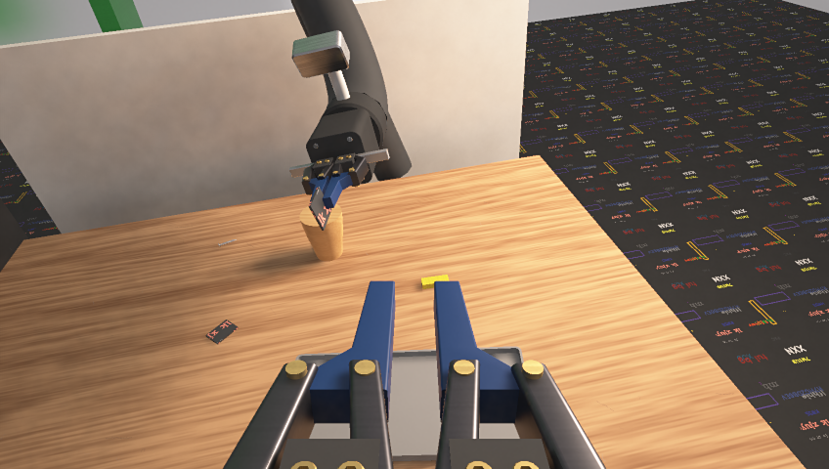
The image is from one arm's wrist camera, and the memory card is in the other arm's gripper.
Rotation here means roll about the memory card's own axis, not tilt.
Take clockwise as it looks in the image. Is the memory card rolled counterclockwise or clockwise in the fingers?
counterclockwise
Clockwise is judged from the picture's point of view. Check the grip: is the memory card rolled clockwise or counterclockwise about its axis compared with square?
counterclockwise
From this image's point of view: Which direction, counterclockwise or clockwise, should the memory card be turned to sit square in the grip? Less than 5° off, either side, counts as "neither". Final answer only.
clockwise
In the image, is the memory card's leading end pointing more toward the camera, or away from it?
toward
